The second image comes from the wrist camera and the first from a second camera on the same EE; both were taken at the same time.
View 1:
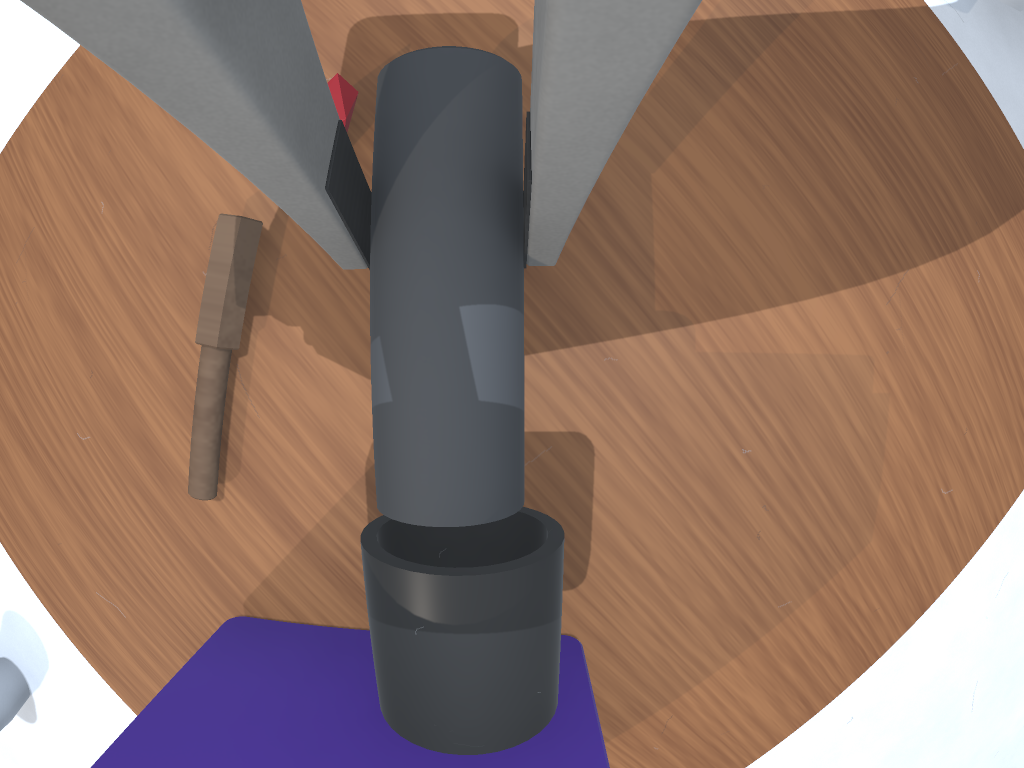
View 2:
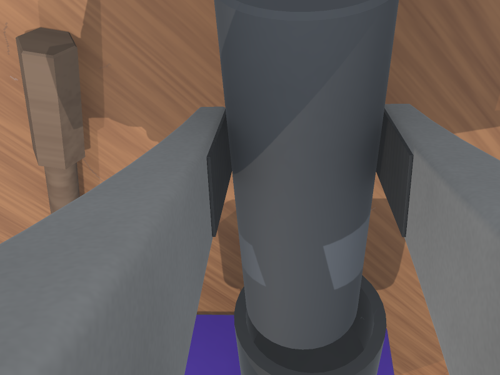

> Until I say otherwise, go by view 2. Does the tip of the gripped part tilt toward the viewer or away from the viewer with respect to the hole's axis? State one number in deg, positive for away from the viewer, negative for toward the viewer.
0
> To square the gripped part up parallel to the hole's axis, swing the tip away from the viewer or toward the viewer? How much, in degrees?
0 degrees
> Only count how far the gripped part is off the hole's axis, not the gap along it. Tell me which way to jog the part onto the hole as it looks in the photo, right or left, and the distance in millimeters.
Right, 2.4 millimeters
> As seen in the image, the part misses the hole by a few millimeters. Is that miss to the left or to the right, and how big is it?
To the left, 2.4 mm
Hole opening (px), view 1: [462, 531]
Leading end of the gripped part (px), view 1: [450, 501]
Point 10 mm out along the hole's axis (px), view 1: [461, 488]
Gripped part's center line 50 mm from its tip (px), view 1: [446, 267]
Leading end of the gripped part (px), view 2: [301, 299]
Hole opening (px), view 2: [309, 313]
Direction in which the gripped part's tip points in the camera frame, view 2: [0.06, 0.74, 0.67]
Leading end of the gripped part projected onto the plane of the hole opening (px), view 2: [301, 313]
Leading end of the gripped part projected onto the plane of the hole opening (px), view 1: [451, 531]
